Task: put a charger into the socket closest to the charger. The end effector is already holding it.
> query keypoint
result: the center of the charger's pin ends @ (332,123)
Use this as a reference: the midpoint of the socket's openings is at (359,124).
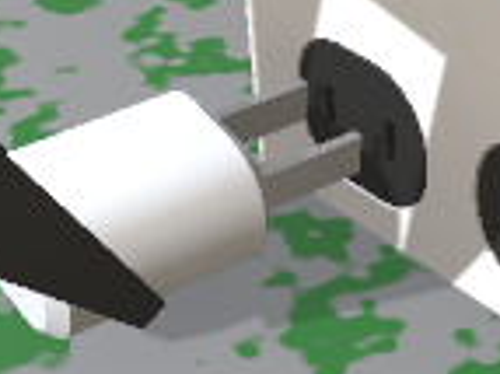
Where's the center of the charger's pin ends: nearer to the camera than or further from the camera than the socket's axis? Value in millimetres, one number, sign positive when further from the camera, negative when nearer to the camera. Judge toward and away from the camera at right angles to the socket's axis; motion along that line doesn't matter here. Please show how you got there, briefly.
Leading end at (332,123), socket at (359,124)
Gap along the axis ≈ 2.6 mm
Pushed straight in, it lands at (347,117)
Its miss has a component of 8.3 px further from the camera
Scale that way ≈ 3.86 px/mm
Offset = 8.3 / 3.86 = 2.2 mm
Answer: 2.2
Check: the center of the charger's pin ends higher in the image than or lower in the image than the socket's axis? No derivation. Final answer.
Higher
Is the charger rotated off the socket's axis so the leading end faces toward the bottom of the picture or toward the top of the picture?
Down
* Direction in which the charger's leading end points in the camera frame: [0.77, -0.35, 0.53]
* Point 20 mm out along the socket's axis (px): (238,180)
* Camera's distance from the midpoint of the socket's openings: 23.8 cm
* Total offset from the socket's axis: 2.7 mm
